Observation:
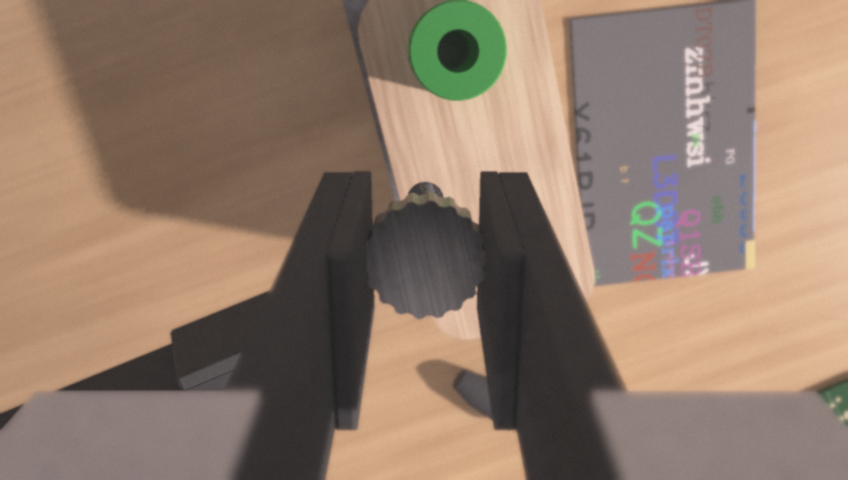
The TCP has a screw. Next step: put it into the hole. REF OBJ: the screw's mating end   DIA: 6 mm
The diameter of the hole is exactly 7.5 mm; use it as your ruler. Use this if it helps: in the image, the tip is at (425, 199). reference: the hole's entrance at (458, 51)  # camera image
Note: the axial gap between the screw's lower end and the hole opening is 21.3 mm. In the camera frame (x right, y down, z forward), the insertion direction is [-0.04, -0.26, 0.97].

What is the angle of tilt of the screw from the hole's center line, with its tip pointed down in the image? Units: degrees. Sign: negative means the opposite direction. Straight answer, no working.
-1

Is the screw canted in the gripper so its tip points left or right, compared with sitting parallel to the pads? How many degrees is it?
0 degrees

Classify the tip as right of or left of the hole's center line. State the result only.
Left

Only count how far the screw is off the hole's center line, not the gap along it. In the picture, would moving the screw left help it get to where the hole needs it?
No

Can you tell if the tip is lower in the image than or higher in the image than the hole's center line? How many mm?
Lower, 22 mm

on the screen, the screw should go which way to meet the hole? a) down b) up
b
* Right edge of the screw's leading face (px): (443, 199)
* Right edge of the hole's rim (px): (479, 51)
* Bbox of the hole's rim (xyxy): [437, 29, 479, 72]
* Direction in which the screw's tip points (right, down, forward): [0.00, -0.27, 0.96]
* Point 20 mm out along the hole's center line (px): (468, 53)
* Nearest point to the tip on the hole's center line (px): (469, 53)
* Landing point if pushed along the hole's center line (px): (420, 175)
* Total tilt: 2 degrees
